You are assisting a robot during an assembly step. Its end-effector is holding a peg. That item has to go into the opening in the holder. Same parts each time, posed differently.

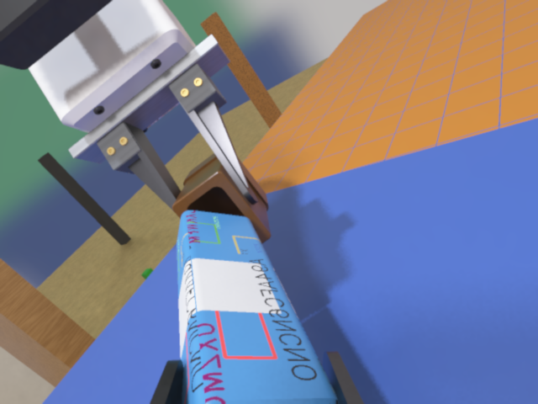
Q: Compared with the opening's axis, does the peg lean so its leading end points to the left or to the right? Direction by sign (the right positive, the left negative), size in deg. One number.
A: -11
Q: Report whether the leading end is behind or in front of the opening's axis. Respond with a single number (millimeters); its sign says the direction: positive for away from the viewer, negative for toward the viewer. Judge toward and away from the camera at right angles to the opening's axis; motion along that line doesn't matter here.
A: +3.6
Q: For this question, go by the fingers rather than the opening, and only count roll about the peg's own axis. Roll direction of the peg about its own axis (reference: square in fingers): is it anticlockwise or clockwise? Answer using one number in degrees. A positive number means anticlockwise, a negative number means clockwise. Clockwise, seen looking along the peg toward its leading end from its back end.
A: -14

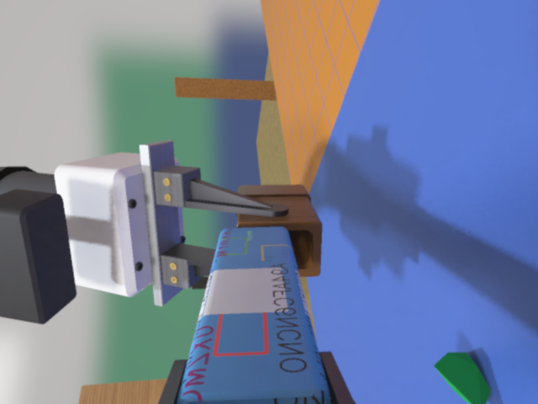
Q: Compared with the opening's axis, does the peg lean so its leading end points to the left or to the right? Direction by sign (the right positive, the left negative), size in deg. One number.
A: +1
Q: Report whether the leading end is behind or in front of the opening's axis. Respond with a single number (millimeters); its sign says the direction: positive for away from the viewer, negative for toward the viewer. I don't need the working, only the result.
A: -4.4
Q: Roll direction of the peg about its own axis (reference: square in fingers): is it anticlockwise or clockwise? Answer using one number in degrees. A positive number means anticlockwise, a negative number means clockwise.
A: 0

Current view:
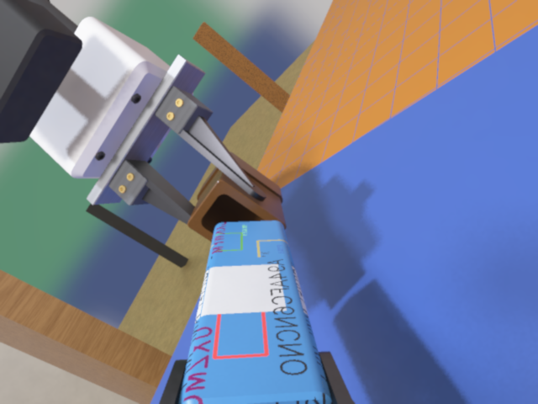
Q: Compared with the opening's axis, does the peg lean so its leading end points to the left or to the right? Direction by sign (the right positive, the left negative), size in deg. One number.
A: -1
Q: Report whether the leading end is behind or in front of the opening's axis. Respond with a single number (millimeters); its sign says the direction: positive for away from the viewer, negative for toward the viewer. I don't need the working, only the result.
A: +3.3
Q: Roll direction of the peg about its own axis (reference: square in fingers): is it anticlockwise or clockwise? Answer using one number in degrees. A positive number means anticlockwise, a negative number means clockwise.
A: 0
